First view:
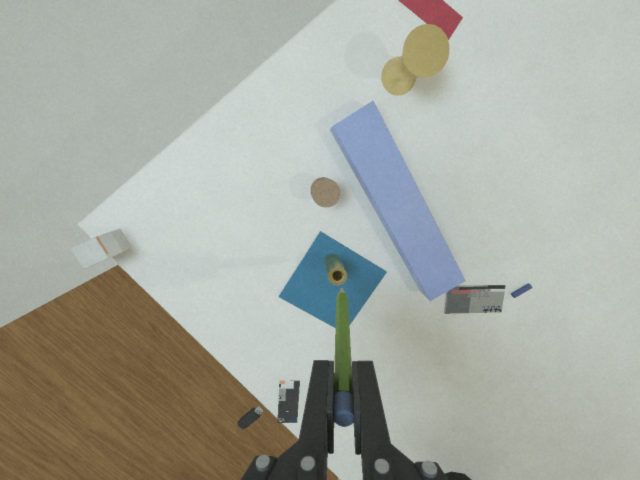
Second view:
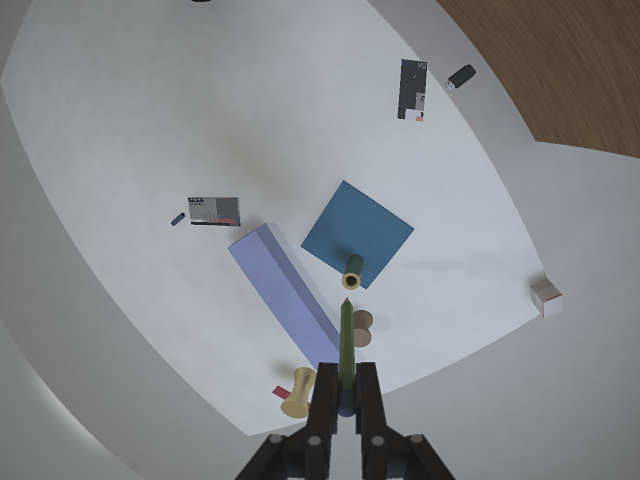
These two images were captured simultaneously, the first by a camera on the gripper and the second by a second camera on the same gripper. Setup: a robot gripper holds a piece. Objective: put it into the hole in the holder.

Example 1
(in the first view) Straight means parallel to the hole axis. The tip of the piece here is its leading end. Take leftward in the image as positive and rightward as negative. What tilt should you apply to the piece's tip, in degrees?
8°
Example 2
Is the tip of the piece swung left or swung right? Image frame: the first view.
It's swung right.
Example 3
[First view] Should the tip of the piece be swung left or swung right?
It should be swung left.
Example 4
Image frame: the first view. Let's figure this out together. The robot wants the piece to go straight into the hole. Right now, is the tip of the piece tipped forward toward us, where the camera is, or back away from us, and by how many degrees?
Forward toward us, 2 degrees.
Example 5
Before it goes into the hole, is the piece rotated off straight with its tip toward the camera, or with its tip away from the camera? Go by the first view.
It's rotated with its tip toward the camera.
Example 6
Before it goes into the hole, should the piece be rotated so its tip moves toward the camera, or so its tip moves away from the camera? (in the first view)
It should be rotated so its tip moves away from the camera.
